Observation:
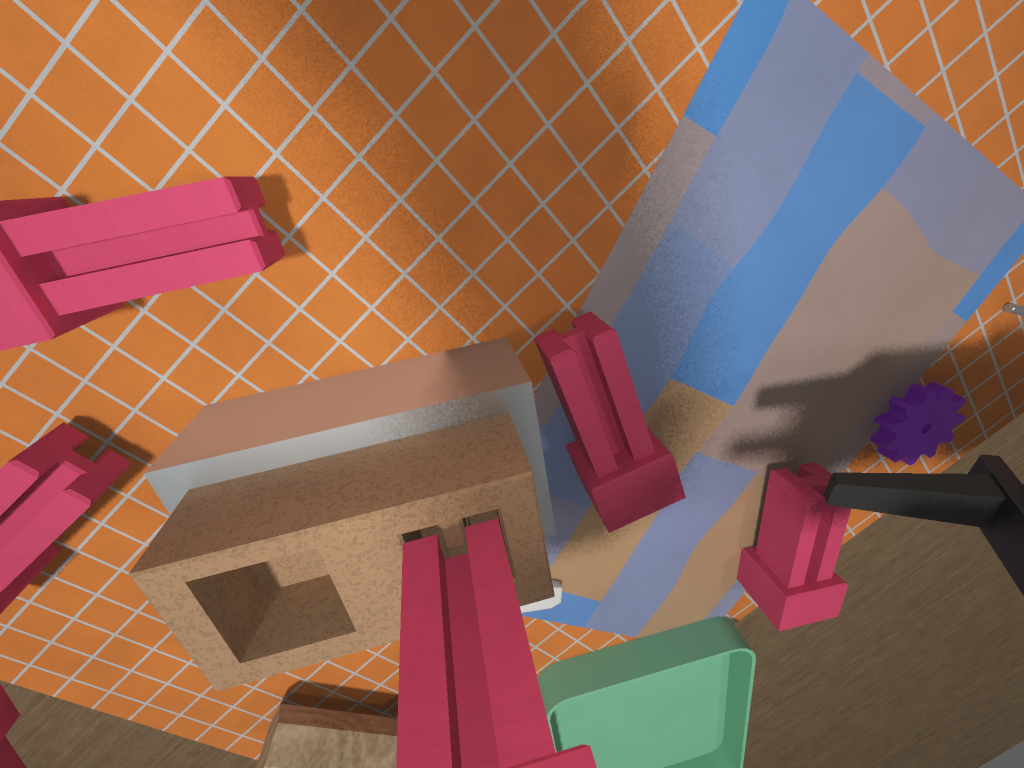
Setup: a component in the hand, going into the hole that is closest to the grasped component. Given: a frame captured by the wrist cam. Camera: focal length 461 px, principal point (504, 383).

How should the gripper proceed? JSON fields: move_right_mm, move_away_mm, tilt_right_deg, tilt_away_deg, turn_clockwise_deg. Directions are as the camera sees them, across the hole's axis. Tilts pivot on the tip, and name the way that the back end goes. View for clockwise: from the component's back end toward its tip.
{"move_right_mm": 0.0, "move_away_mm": 0.0, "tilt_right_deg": 0, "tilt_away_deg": 0, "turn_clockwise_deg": 0}
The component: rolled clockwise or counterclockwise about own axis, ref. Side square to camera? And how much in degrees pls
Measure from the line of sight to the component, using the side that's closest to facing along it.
7.0 deg counterclockwise
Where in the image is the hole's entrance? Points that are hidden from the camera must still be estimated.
(460, 559)
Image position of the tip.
(460, 562)
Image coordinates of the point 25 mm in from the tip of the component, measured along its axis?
(470, 638)
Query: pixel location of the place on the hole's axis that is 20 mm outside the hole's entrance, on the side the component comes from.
(467, 617)
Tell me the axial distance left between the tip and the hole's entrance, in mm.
1
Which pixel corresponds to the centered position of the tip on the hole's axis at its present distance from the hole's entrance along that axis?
(460, 562)
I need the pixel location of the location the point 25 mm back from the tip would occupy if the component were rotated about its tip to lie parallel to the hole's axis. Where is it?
(470, 638)
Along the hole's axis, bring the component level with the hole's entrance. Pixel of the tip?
(460, 559)
